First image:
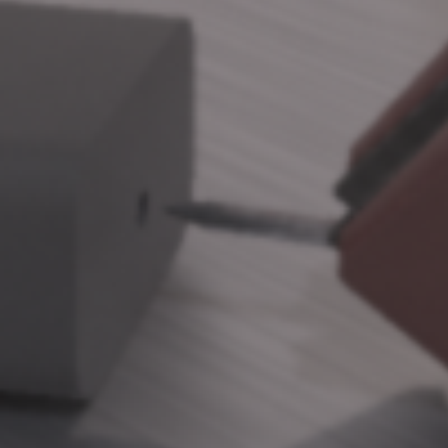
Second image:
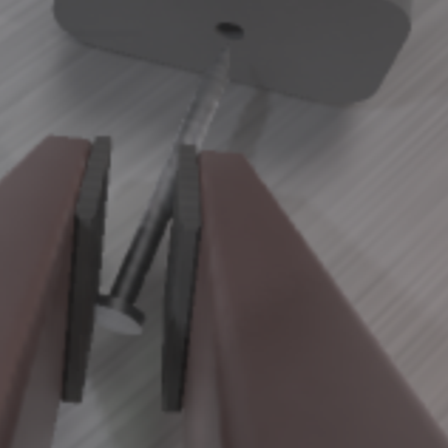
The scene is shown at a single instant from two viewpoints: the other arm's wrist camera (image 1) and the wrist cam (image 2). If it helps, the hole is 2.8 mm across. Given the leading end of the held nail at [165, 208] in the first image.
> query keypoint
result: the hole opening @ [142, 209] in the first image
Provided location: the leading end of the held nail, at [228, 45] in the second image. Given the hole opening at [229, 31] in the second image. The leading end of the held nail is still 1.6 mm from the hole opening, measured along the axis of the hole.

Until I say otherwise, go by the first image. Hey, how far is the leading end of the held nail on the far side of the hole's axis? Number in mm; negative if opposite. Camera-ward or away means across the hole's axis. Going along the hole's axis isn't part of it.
0.1

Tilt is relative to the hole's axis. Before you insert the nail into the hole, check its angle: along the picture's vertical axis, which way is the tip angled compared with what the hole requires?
Up

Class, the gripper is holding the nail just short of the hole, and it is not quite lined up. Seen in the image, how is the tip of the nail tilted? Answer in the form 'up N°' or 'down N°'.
up 3°

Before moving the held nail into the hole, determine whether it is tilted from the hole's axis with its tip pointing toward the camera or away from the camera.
Away

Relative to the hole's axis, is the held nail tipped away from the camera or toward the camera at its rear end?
Toward

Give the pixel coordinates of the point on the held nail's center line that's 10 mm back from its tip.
[297, 228]

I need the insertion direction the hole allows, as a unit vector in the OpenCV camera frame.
[-0.99, -0.09, 0.06]

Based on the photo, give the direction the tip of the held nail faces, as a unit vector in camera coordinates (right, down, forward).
[-0.97, -0.12, 0.21]

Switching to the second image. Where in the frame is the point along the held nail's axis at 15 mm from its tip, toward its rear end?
[169, 186]

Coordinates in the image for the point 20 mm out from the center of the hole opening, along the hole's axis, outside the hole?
[184, 235]

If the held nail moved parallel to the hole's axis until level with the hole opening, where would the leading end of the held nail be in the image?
[231, 30]

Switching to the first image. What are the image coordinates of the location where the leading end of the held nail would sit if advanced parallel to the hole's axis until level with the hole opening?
[143, 206]
